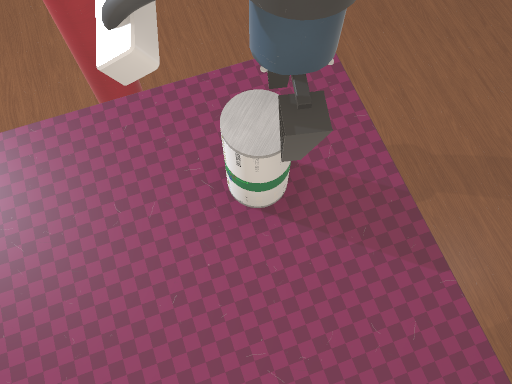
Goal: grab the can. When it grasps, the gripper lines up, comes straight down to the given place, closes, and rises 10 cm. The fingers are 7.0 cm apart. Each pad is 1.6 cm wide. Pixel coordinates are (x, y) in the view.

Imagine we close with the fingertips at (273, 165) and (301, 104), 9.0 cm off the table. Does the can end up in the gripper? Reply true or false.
false
